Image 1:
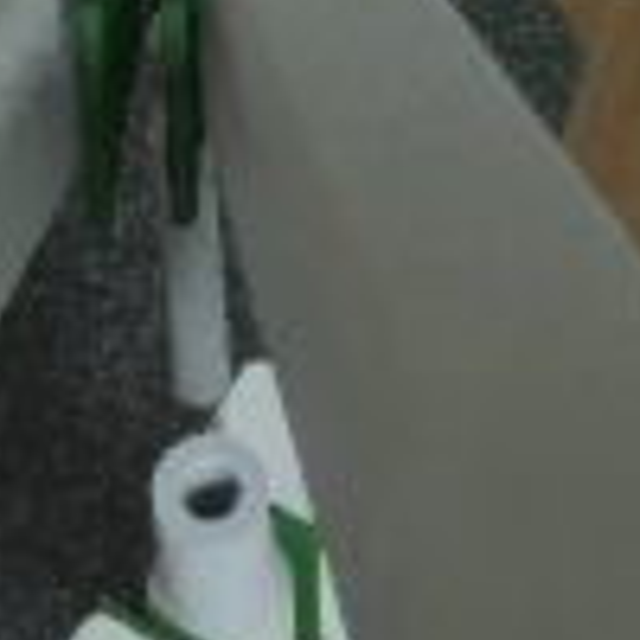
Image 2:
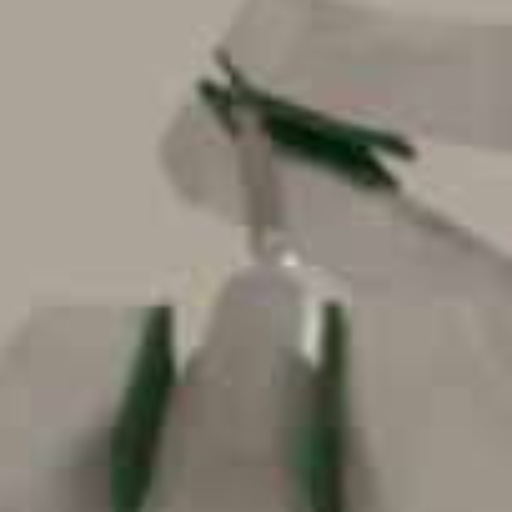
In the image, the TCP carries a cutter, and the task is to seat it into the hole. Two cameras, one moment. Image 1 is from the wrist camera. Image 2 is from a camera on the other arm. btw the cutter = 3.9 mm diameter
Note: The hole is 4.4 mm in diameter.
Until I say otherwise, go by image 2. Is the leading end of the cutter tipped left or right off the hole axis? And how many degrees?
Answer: Right, 8°

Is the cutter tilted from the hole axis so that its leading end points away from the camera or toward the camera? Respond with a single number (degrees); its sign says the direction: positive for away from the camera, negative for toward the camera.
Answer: 4
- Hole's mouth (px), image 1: (210, 489)
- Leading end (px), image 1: (202, 384)
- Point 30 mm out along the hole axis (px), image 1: (191, 295)
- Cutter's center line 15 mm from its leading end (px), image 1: (190, 250)
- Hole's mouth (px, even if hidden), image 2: (263, 315)
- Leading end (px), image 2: (272, 251)
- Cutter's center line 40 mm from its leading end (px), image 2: (248, 111)
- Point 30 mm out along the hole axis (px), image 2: (281, 208)
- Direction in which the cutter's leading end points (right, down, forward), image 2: [0.13, 0.30, -0.94]
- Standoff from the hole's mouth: 17 mm
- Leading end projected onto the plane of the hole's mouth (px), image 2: (261, 316)
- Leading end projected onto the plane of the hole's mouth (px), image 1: (212, 487)
